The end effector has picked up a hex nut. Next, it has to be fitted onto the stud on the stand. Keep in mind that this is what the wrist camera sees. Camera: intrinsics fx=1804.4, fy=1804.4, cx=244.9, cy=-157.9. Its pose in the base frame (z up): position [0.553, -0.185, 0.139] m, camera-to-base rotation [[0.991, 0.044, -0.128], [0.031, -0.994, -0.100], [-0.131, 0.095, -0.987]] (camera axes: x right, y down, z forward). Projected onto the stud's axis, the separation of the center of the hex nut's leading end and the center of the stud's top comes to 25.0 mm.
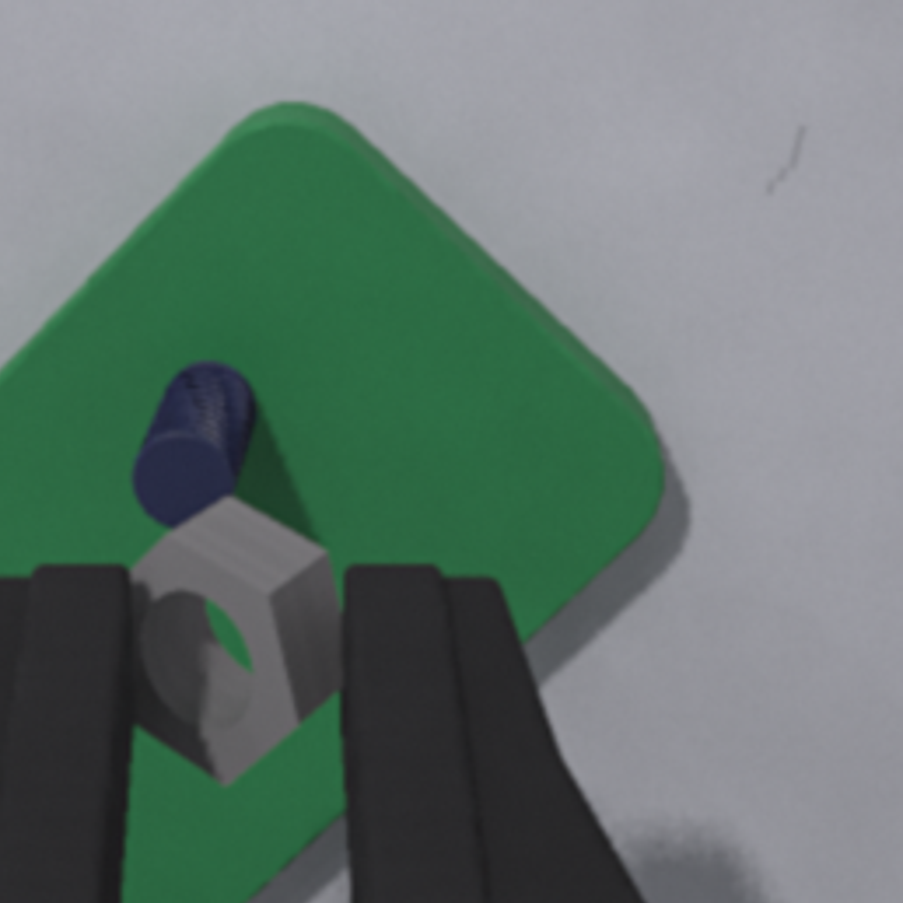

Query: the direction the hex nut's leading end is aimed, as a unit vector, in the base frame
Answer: [0.45, -0.01, -0.90]

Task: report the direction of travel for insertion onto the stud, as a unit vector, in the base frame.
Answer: [0.00, 0.00, -1.00]

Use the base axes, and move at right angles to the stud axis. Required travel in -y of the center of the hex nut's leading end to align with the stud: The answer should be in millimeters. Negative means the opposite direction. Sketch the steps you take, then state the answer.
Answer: Move right ≈ -9.4 mm, along [0.97, -0.25, 0.00]
Move away from the camera ≈ 4.5 mm, along [-0.25, -0.97, 0.00]
y: -9.4 × -0.25 + 4.5 × -0.97 = -2.0 mm
Answer: +2.0

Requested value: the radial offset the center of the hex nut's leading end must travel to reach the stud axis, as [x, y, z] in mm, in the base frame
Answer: [-10.3, -2.0, 0.0]

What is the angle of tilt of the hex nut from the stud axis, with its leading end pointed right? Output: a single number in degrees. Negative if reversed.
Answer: +26

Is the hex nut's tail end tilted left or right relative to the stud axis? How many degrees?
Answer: 26° left

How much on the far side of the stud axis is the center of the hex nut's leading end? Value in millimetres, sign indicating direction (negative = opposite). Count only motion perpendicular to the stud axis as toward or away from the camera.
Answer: -4.5

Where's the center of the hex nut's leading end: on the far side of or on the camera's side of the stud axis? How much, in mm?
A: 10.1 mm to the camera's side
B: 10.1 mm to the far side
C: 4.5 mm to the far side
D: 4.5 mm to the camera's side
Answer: D

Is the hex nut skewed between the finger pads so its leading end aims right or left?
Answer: right

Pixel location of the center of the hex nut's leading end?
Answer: (259, 612)

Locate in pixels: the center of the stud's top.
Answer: (182, 483)

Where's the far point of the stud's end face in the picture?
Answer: (167, 529)

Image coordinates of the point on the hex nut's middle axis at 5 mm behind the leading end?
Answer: (223, 640)

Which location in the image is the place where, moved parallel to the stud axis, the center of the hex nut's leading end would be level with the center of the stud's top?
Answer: (293, 472)

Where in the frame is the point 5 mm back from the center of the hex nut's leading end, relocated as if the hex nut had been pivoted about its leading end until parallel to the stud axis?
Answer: (251, 647)
